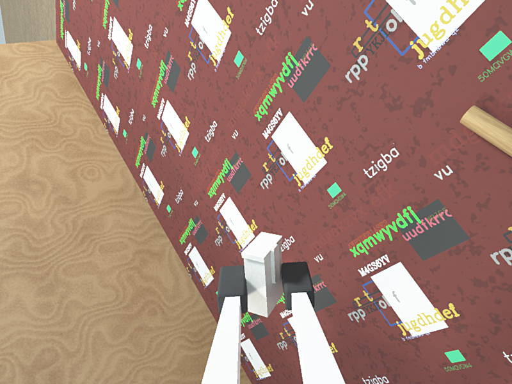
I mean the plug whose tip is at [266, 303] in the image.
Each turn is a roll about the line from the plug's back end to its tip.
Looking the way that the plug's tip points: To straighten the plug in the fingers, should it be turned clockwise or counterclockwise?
counterclockwise
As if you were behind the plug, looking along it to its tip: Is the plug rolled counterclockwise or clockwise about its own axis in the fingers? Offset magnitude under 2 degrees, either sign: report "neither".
clockwise
